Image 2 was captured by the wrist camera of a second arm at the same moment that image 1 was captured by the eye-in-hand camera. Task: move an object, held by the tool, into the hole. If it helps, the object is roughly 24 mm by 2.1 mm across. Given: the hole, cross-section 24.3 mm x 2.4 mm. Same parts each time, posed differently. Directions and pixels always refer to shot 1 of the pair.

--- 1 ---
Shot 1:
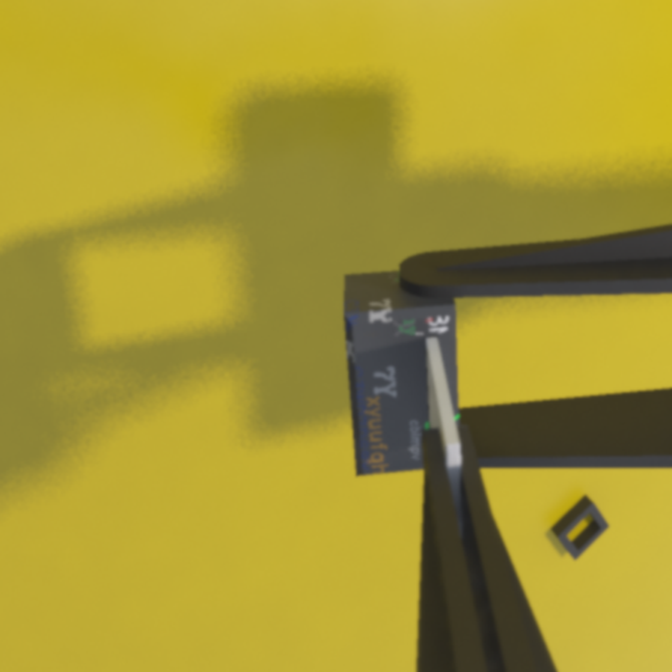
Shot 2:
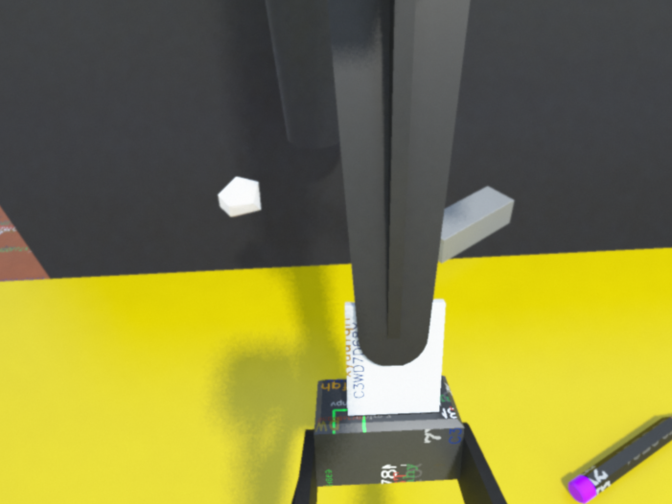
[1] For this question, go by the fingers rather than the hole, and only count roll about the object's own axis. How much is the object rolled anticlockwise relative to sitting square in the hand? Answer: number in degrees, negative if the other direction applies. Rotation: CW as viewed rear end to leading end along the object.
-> 0
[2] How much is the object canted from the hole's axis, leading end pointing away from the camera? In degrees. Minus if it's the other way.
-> 0
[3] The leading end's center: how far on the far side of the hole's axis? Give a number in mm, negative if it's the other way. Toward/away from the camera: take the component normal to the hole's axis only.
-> 0
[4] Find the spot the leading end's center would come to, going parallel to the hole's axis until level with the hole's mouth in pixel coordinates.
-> (433, 389)

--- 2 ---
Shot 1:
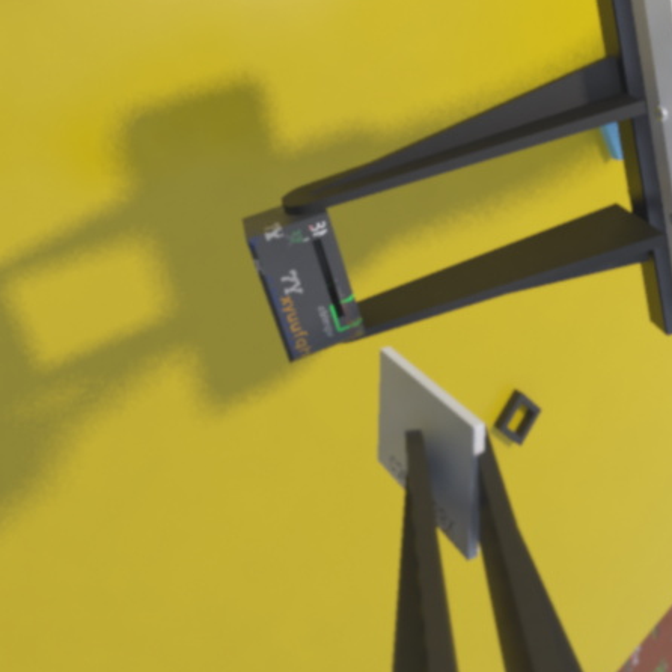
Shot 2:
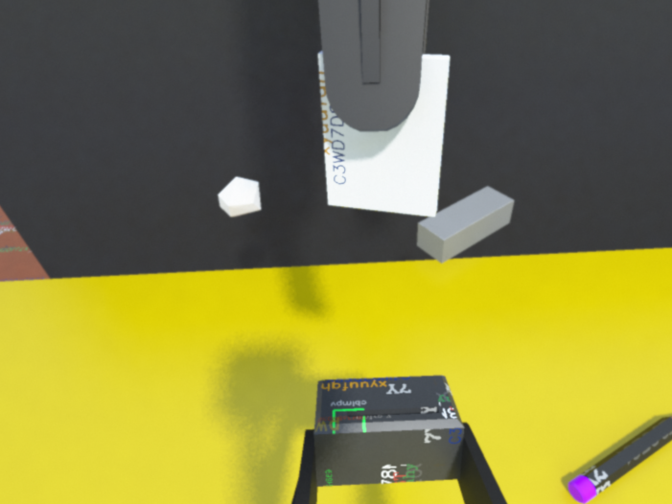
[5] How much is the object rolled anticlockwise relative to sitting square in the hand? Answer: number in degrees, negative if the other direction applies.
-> -5
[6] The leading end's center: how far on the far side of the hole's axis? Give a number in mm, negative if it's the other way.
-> 3
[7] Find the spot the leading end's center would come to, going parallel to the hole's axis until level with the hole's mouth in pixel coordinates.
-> (333, 289)

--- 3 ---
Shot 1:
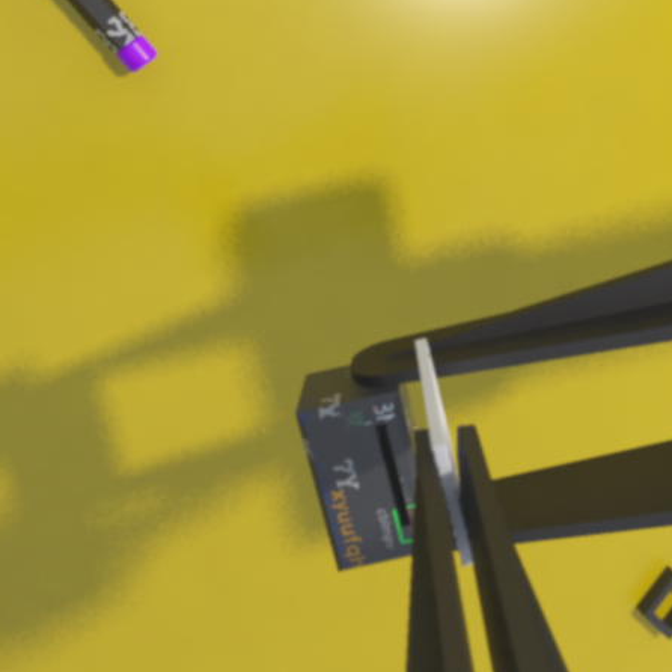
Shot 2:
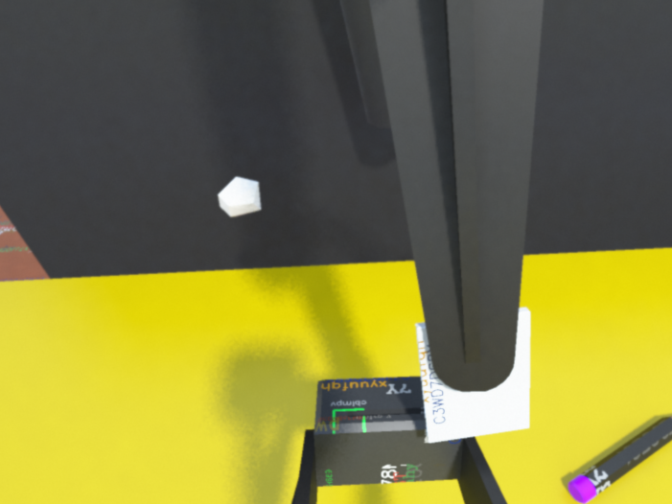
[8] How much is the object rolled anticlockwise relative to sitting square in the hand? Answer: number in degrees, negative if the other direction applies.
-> 10
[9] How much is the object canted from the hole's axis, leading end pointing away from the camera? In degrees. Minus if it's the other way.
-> -7
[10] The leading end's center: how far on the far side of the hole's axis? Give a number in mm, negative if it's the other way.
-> -21
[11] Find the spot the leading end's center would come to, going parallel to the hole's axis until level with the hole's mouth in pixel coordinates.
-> (432, 382)
